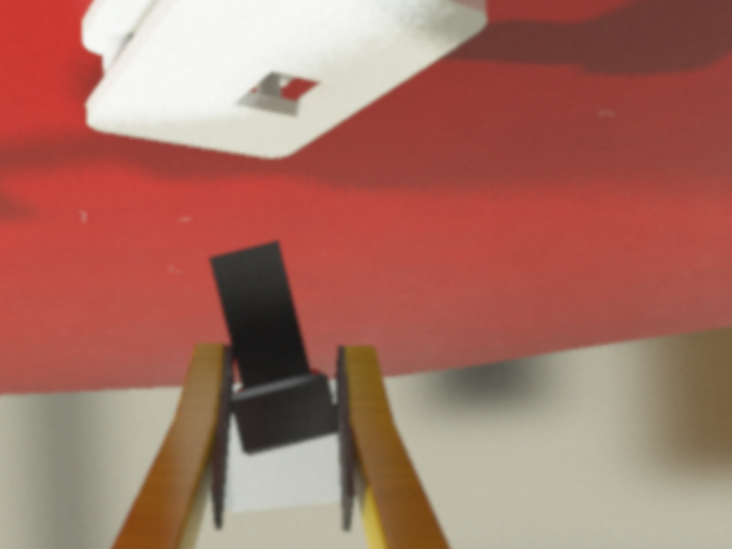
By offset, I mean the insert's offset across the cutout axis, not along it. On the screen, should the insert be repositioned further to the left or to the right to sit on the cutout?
It should be repositioned further to the right.

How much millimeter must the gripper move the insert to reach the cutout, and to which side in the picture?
9.0 mm to the right

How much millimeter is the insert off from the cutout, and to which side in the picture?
9.0 mm to the left

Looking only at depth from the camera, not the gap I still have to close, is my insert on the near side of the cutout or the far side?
It's on the far side.

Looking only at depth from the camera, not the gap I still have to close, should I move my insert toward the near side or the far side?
Toward the near side.

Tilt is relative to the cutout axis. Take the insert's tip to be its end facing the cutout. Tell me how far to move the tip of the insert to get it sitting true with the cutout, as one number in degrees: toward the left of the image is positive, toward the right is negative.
-11°

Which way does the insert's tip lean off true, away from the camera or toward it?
Toward

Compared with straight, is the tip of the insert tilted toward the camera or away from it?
The tip is tilted 6° toward the camera.

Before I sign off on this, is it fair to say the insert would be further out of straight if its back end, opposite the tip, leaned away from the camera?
Yes
